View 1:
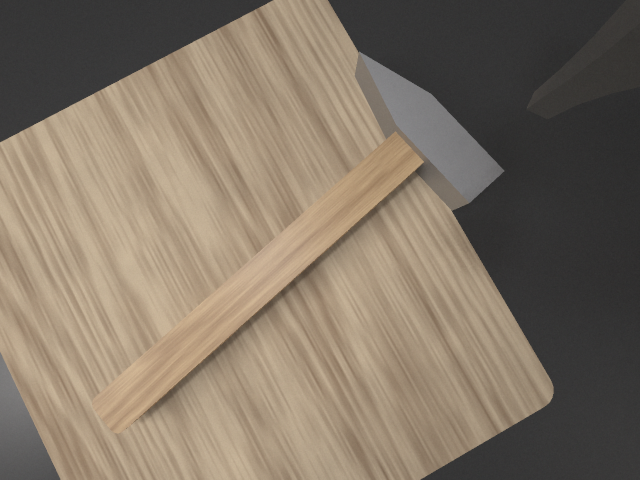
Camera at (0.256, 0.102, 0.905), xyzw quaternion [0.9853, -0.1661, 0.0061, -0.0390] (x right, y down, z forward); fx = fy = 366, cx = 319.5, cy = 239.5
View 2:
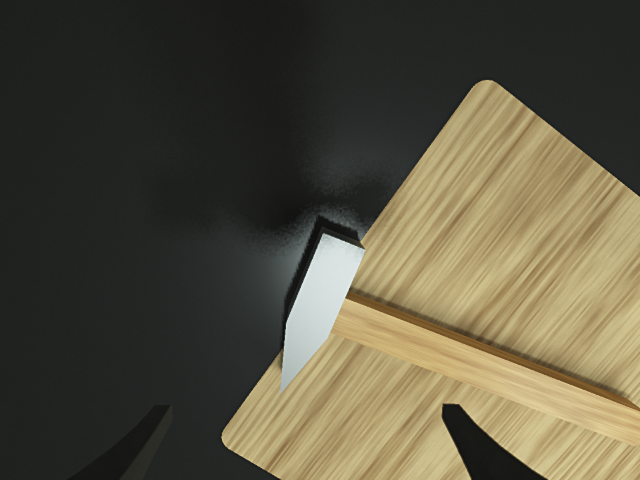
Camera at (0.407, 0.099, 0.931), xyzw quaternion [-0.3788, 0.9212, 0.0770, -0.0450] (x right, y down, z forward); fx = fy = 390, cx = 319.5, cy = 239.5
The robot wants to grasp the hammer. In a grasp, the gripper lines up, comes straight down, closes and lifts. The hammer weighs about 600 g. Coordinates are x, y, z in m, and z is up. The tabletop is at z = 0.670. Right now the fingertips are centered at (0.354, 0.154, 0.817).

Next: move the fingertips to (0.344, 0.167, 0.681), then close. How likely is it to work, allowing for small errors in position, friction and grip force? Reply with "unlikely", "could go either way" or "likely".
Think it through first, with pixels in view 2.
Open fingertips: (242, 309) and (371, 310)
Their height above the table: 0.011 m
Way in: a finger hits the hammer at (373, 311).
Answer: unlikely

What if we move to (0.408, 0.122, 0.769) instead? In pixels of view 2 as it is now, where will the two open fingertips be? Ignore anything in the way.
(165, 206) and (375, 208)
